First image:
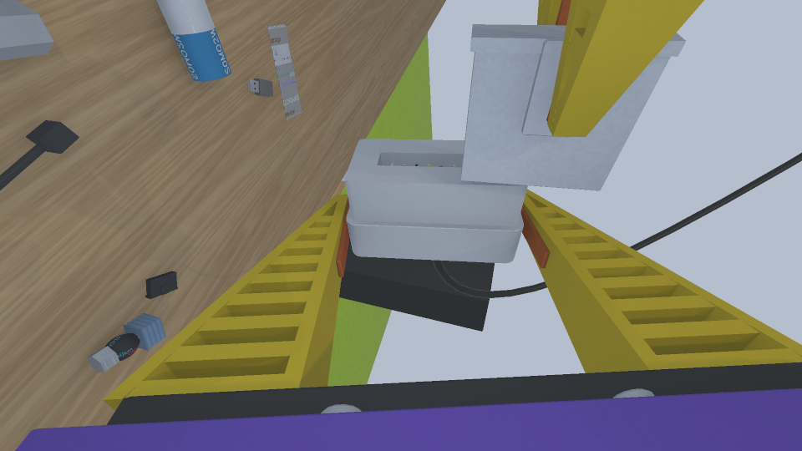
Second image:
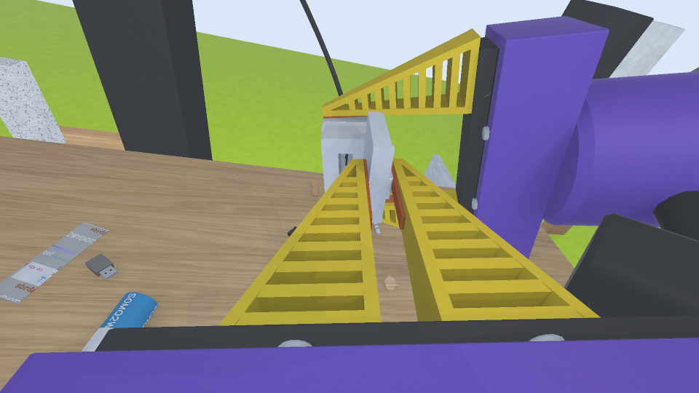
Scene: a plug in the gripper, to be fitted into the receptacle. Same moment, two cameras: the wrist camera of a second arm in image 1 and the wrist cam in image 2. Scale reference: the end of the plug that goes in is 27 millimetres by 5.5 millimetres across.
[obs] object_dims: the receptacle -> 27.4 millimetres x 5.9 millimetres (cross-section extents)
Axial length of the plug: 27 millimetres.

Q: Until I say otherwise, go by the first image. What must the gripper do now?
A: Swing the plug's back end 4° farther from the camera, pivoting on its leading end. Roll it 4° counterclockwise, as seen from its back end. Move the plug 20 mm left and 7 mm farther from the camera. Then guide it straight in.

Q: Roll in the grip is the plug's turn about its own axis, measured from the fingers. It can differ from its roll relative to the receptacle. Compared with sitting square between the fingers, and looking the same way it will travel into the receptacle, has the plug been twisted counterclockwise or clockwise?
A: clockwise

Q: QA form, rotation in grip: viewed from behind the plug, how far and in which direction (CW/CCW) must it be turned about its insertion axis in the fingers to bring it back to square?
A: 4° CCW
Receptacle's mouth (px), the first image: (435, 159)
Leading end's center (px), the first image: (527, 177)
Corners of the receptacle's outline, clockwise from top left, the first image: (380, 152), (491, 154), (494, 168), (376, 165)
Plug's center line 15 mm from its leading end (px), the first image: (547, 110)
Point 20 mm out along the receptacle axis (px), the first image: (438, 73)
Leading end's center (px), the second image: (371, 145)
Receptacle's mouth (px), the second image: (346, 181)
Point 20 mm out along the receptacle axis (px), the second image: (342, 212)
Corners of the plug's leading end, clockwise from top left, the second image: (368, 111), (383, 112), (374, 175), (361, 174)
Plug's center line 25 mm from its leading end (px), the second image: (377, 184)
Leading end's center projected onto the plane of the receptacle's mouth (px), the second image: (371, 142)
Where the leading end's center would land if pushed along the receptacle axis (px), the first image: (524, 187)
